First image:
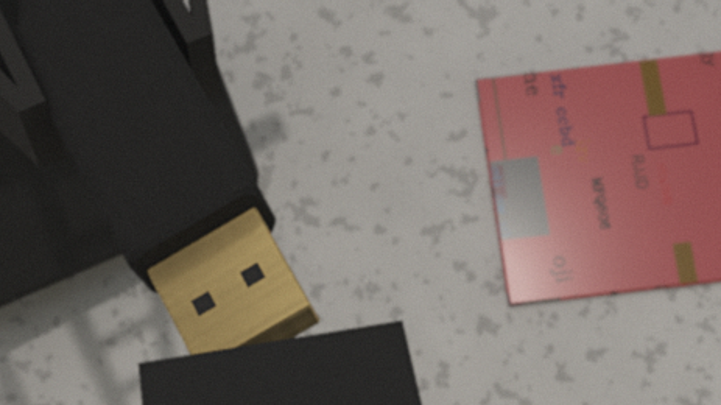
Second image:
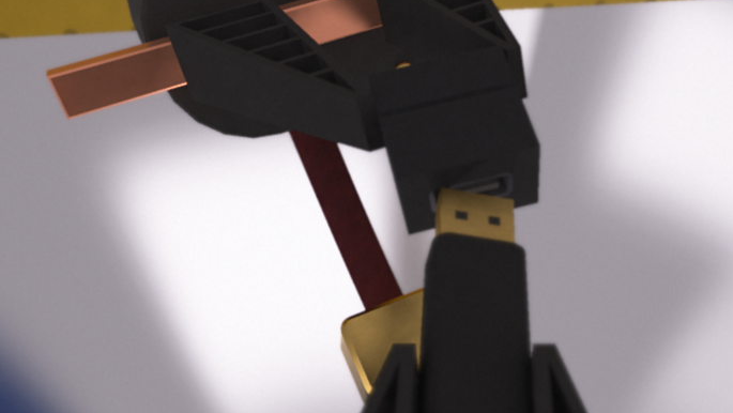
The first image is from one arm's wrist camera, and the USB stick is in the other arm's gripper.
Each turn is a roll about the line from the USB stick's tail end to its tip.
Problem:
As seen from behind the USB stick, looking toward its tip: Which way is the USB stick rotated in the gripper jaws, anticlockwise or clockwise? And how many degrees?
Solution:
Clockwise, 13.2°
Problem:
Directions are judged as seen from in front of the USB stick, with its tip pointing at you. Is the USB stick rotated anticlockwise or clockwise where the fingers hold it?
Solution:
Anticlockwise
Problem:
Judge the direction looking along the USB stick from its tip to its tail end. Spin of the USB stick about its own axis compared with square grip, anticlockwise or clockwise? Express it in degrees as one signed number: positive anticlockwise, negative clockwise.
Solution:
13.2
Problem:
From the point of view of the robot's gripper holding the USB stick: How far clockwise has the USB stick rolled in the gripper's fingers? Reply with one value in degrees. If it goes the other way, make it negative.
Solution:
13.2
